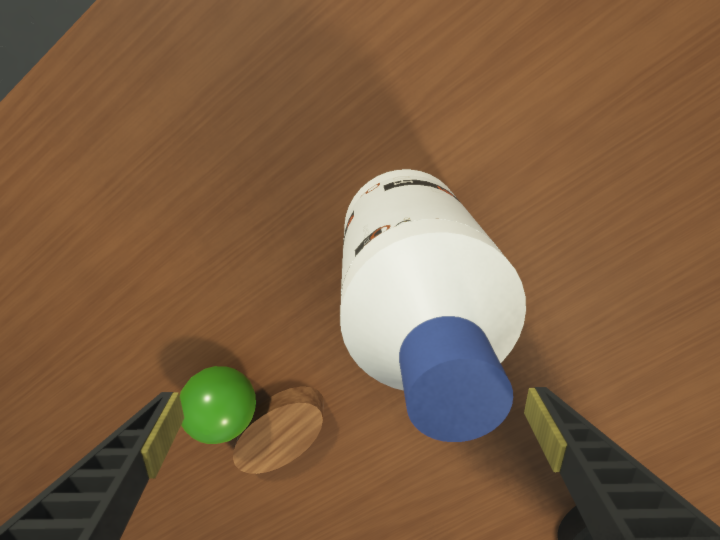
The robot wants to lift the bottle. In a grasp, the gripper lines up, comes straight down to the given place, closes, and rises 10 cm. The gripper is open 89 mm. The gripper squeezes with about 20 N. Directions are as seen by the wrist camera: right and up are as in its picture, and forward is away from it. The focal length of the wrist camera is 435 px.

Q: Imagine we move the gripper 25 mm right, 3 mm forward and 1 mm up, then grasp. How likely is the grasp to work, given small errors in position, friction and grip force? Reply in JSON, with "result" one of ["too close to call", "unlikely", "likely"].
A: {"result": "too close to call"}
